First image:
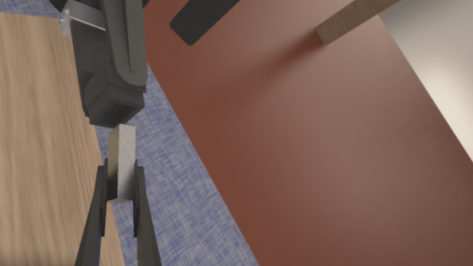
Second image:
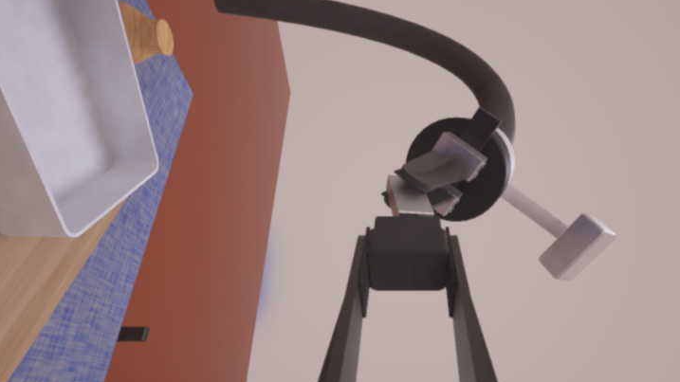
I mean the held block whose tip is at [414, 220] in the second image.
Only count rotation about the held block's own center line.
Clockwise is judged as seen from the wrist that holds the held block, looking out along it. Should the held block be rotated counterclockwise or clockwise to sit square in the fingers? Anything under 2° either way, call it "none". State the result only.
Counterclockwise

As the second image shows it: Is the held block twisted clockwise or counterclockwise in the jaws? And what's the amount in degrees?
Counterclockwise, 20.0°
